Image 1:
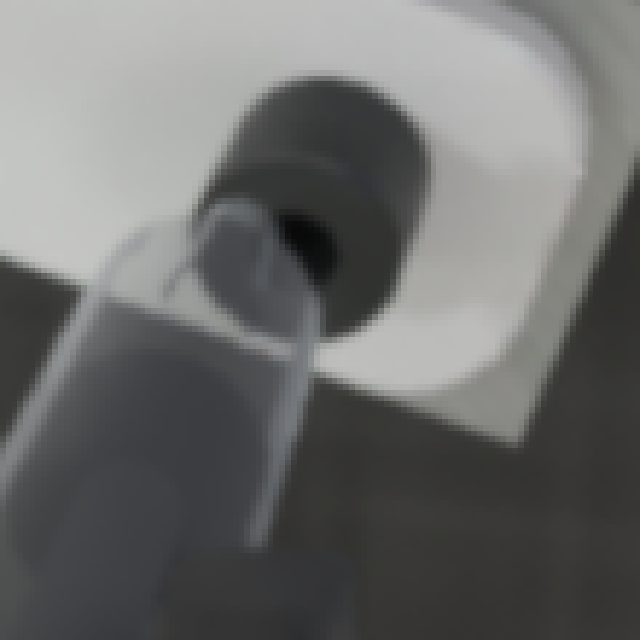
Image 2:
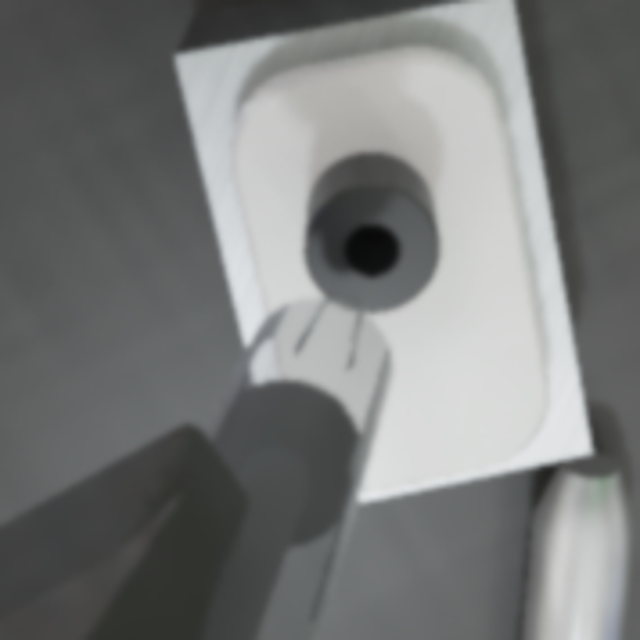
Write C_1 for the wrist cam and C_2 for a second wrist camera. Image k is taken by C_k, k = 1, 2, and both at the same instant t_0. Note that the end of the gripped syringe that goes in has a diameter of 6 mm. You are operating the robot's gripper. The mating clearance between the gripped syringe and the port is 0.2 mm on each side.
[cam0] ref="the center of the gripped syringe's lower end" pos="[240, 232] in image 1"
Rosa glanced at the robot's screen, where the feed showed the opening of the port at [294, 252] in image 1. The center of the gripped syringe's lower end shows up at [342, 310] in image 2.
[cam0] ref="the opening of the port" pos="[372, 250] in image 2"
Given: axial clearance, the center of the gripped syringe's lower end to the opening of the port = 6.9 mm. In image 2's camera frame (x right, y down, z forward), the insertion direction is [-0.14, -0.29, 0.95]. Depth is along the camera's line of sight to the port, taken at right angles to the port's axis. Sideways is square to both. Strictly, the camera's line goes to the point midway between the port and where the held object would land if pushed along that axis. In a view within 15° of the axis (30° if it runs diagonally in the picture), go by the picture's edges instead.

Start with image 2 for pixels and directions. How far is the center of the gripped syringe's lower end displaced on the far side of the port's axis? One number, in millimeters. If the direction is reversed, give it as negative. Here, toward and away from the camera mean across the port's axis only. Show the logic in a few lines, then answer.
Image 2: leading end at [342, 310], port at [372, 250]
Image 1: leading end at [240, 232], port at [294, 252]
Let g be the gap along the axis, d the offset away from image 2's camera, and s the offset to the right in image 2
s ≈ -3.4 mm
In image 2 it looks 6.3 mm out along the axis: 0.33 g + 0.94 d + 0.03 s = 6.3
In image 1 it looks 0.1 mm out along the axis: 0.51 g - 0.11 d + 0.85 s = 0.1
Solving: g = 6.8 mm, d = 4.4 mm
Answer: 4.4

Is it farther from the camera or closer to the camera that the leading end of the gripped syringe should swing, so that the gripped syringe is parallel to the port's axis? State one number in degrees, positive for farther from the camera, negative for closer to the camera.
-1

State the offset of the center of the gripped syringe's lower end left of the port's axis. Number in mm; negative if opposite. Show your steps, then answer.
Leading end at [342, 310], port at [372, 250]
Gap along the axis ≈ 6.9 mm
Pushed straight in, it lands at [342, 288]
Its miss has a component of 30.6 px left
Scale that way ≈ 9.1 px/mm
Offset = 30.6 / 9.1 = 3.4 mm
Answer: 3.4
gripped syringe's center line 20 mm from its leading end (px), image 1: [190, 357]
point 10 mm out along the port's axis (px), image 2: [373, 282]
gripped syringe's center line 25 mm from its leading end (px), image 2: [303, 408]
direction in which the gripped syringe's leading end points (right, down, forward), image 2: [0.00, -0.28, 0.96]
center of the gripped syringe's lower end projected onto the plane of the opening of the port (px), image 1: [262, 186]

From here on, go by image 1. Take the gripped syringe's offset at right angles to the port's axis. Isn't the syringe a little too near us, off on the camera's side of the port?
Yes

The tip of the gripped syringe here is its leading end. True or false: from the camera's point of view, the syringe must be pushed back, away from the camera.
True
